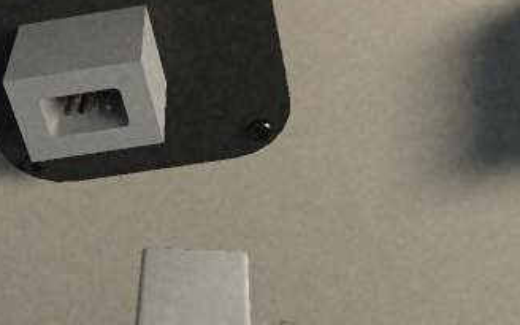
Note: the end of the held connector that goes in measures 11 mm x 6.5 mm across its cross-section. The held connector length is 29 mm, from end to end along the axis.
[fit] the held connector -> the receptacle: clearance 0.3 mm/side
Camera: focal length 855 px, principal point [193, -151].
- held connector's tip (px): [194, 269]
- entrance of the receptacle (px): [84, 112]
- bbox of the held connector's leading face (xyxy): [142, 245, 247, 293]
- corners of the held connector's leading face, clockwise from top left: [142, 245], [247, 249], [244, 293], [142, 289]
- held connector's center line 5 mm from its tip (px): [192, 312]
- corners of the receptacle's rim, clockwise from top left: [38, 99], [119, 87], [130, 125], [51, 137]
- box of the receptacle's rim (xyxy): [38, 87, 130, 137]
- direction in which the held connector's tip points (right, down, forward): [0.03, -0.40, 0.91]
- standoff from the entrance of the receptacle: 0.0293 m
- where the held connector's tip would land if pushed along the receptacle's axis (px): [194, 83]
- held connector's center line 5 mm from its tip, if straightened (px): [194, 313]
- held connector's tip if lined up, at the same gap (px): [53, 303]
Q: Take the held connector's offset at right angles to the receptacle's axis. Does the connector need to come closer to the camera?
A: No.
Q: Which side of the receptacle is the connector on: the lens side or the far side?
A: the lens side
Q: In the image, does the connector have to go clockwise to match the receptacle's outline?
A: No.
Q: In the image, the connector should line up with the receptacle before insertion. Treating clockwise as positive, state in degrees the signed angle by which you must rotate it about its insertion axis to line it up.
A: -12°
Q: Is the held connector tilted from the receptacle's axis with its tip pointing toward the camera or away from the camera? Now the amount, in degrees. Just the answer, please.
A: away, 1°
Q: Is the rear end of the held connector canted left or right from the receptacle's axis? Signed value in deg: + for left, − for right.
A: 2
